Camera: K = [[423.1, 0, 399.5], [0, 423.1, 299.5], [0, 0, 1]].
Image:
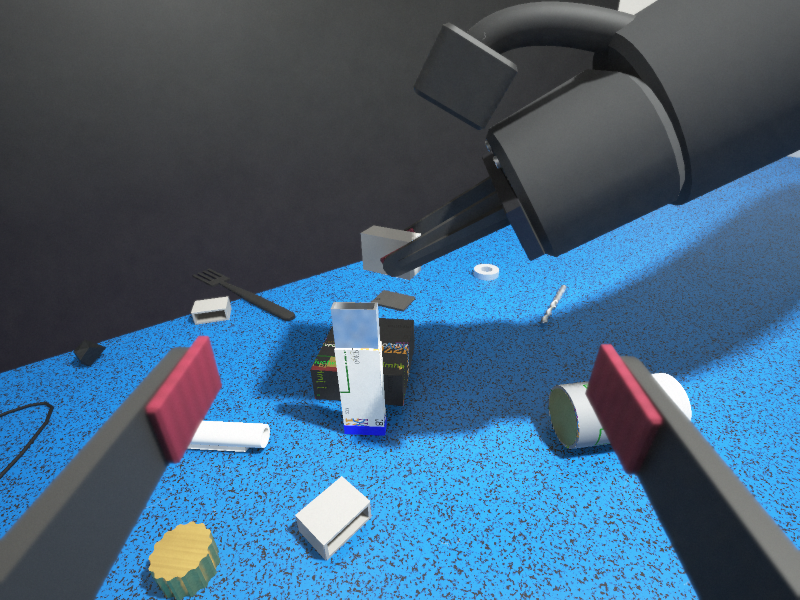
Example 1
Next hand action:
Roll the held cover 24° counterclockwise, as seen from its upper end. Move the held cover 19 mm left and 17 mm to the near side. Then slide it straight on.
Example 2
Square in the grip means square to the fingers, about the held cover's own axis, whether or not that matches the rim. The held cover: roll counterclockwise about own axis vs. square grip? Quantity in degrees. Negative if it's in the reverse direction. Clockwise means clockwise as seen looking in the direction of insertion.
-24
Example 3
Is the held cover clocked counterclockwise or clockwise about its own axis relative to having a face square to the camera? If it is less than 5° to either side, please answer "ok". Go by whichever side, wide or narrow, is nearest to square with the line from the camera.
clockwise
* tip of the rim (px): (354, 305)
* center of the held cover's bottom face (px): (391, 270)
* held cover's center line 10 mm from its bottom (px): (391, 252)
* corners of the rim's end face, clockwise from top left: (333, 301), (377, 302), (375, 309), (330, 309)
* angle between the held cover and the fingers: 59°
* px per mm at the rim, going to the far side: 1.1
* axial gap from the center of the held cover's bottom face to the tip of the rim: 9 mm
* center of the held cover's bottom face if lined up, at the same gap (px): (352, 289)
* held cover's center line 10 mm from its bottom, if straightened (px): (391, 252)
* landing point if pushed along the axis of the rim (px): (392, 286)
